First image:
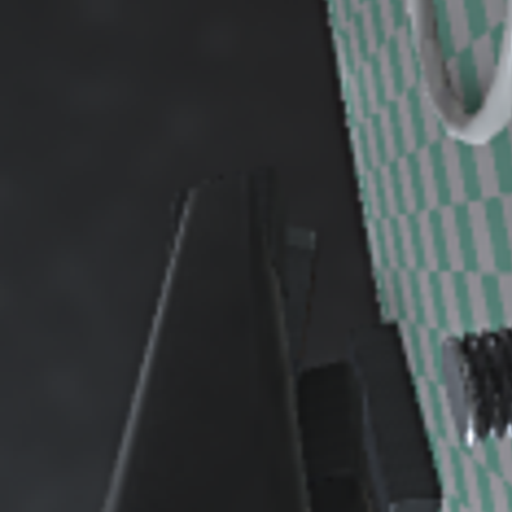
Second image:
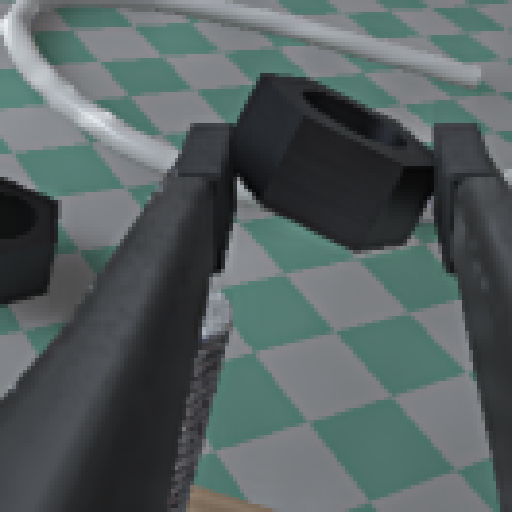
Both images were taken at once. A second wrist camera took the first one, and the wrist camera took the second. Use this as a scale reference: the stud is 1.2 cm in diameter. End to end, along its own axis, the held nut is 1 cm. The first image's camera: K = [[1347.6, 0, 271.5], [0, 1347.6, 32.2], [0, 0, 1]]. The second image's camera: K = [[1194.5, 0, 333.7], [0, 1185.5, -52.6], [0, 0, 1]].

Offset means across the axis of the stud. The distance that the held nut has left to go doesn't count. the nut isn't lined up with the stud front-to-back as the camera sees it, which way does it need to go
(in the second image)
forward, toward the camera

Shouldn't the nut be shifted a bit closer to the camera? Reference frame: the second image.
Yes

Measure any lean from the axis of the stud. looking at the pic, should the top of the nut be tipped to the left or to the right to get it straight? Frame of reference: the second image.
left

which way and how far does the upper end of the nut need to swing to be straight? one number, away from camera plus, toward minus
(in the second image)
-14°

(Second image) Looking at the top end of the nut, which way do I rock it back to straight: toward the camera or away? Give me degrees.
Toward the camera, 14°
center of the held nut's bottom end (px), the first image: (301, 331)
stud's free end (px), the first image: (455, 391)
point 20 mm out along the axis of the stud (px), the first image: (271, 424)
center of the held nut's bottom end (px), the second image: (311, 202)
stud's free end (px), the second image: (182, 305)
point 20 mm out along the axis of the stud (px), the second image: (217, 149)
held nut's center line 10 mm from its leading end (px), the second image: (354, 120)
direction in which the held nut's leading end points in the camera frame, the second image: [-0.45, 0.89, 0.08]
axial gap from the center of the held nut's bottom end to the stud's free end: 15.8 mm
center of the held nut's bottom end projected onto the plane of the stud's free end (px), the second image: (280, 321)
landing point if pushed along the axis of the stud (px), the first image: (450, 305)

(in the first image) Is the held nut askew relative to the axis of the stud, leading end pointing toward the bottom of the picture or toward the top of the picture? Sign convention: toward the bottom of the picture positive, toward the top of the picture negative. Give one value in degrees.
19
